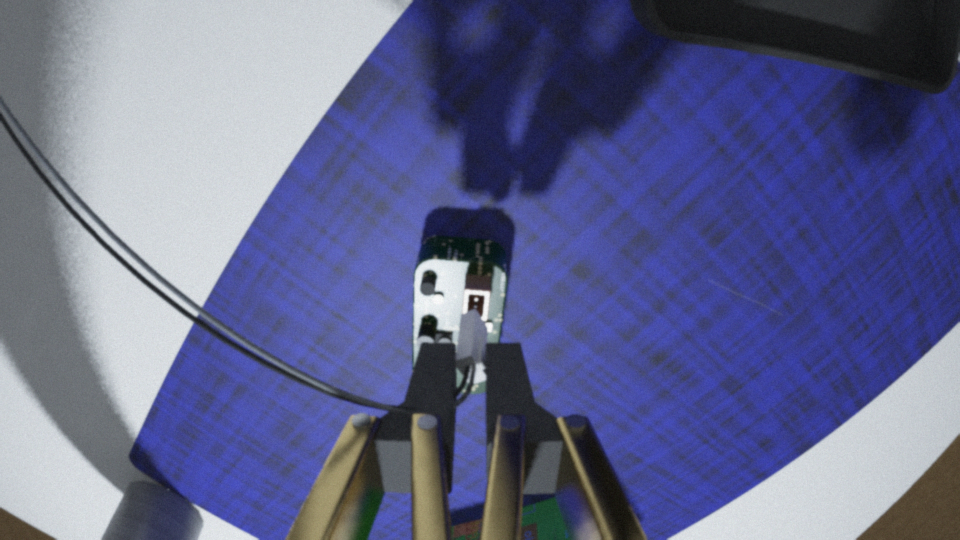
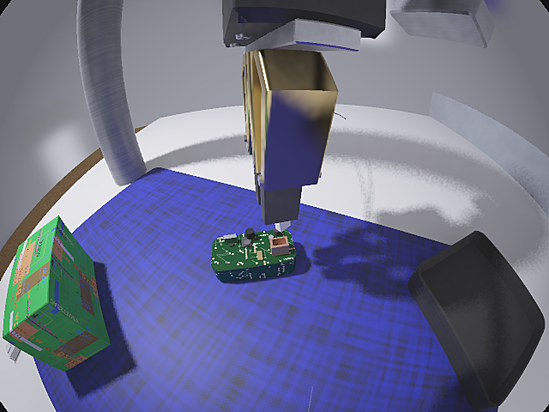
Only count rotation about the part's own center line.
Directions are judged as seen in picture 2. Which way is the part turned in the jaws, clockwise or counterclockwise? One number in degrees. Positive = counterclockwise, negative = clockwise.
27.5
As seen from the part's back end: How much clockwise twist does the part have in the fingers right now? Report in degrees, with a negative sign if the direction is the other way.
-27.5
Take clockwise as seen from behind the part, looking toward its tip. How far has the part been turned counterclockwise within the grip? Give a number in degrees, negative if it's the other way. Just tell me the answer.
27.5
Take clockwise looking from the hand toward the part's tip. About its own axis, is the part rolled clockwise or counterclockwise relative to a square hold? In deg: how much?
27.5 degrees counterclockwise
